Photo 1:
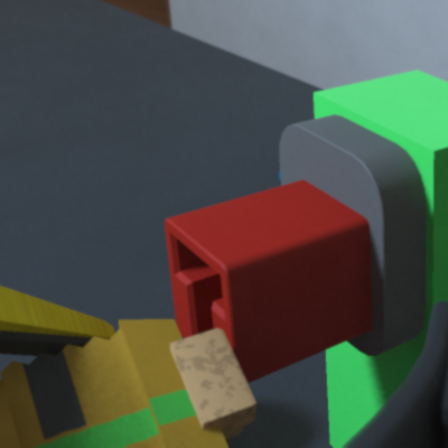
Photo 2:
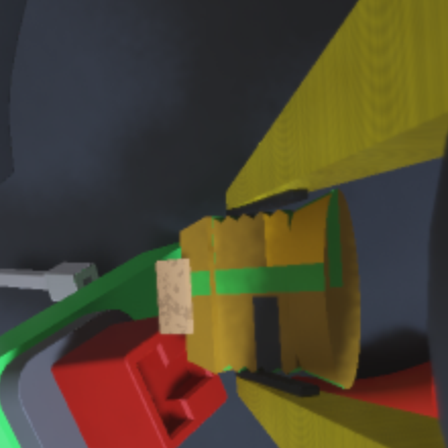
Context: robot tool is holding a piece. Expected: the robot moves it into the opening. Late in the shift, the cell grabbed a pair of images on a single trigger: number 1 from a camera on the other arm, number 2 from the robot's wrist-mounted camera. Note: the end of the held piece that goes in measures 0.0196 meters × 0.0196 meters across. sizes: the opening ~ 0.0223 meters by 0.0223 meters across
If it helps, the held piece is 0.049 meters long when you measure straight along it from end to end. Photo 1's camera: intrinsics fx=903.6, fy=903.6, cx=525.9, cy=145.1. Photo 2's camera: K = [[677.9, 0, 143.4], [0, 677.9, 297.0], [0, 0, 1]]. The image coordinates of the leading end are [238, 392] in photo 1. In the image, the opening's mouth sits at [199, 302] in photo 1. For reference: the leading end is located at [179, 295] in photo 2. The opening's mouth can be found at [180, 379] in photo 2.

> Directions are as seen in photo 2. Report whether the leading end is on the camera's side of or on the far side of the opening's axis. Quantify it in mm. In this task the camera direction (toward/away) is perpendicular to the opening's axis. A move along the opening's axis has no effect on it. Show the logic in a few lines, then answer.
Photo 2: leading end at [179, 295], opening at [180, 379]
Photo 1: leading end at [238, 392], opening at [199, 302]
Let g be the gap along the axis, d the offset away from photo 2's camera, and s the offset downward in photo 2
s ≈ -23.0 mm
In photo 2 it looks 1.9 mm out along the axis: 0.71 g + 0.7 d + 0.06 s = 1.9
In photo 1 it looks -1.5 mm out along the axis: 0.95 g + 0.26 d + 0.19 s = -1.5
Solving: g = 2.4 mm, d = 2.2 mm
So: Far side, 2.2 mm

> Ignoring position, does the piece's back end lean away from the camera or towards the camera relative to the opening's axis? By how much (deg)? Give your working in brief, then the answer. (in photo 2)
Leading end at [179, 295]
30 mm back along its center line: [272, 291]
If it were straight, that would be at [265, 277]
The difference has a component of 5.5 px away from the camera
At about 2.44 px/mm, that's 5.5 / 2.44 = 2.3 mm
Its back end leans asin(2.3 / 30) = 4° that way, so its leading end points towards the camera
So: Away, 4°

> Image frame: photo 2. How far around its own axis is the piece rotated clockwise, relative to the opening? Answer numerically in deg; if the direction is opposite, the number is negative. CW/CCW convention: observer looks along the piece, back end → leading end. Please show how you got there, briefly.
Across its leading end, its midline runs from [177, 262] to [181, 328]
Matched to the opening, that would run from [170, 264] to [189, 325]
So it's rolled about 21° clockwise
So: +21

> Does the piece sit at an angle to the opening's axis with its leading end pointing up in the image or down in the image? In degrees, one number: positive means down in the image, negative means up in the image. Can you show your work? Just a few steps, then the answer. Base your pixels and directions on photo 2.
Leading end at [179, 295]
30 mm back along its center line: [272, 291]
If it were straight, that would be at [265, 277]
The difference has a component of 14.7 px down in the image
At about 4.02 px/mm, that's 14.7 / 4.02 = 3.7 mm
Its back end leans asin(3.7 / 30) = 7° that way, so its leading end points up in the image
So: -7

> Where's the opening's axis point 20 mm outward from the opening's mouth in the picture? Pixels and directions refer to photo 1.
[104, 336]

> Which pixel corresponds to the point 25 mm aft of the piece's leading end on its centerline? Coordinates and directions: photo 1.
[107, 439]

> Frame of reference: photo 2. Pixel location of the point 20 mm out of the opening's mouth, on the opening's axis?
[235, 374]

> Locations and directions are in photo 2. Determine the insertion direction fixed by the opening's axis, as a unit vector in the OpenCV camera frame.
[-0.67, 0.15, 0.73]

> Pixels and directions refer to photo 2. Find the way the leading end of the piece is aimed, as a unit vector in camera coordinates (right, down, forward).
[-0.73, 0.03, 0.68]

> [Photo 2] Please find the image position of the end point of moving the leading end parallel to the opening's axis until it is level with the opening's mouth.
[173, 296]

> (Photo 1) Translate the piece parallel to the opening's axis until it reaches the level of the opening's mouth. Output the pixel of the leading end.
[249, 387]
